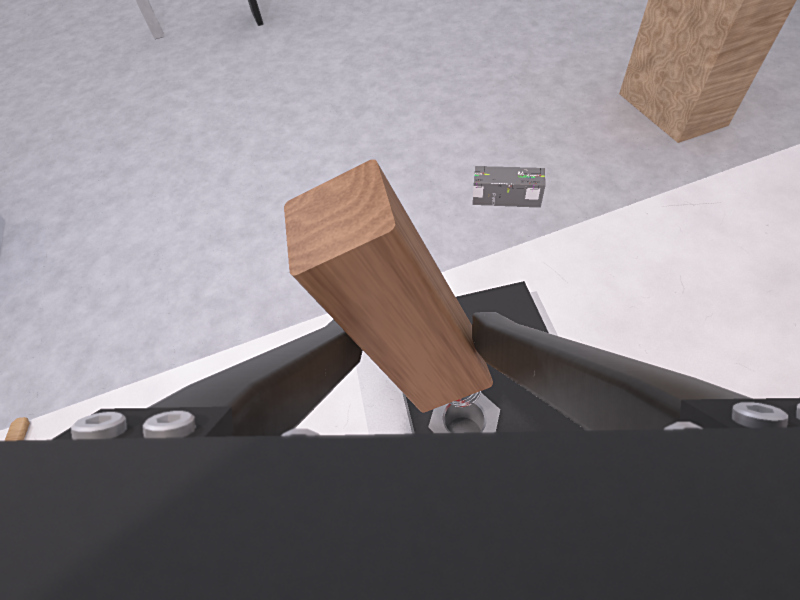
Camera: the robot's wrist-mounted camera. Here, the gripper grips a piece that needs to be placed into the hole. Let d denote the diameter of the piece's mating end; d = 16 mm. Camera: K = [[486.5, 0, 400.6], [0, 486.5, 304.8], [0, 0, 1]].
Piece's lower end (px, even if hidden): (463, 389)
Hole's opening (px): (464, 418)
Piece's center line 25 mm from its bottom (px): (442, 361)
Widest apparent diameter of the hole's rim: 40 px
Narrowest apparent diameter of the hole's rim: 37 px
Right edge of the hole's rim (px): (484, 420)
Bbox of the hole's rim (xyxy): [444, 399, 484, 437]
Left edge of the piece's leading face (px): (445, 389)
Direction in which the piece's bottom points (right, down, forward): [0.38, 0.52, 0.77]
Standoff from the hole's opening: 28.8 mm
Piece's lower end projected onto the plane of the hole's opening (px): (461, 417)
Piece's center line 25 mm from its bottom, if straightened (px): (464, 358)

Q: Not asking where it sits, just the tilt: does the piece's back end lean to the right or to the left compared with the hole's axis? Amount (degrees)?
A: Left, 17°

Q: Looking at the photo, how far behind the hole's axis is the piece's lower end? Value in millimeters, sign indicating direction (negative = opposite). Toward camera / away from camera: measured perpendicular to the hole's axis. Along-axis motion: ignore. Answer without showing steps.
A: 0.4

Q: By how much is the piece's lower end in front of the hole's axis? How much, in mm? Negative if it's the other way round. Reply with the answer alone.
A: -0.4

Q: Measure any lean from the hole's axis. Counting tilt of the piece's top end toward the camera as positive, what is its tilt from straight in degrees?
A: 3°
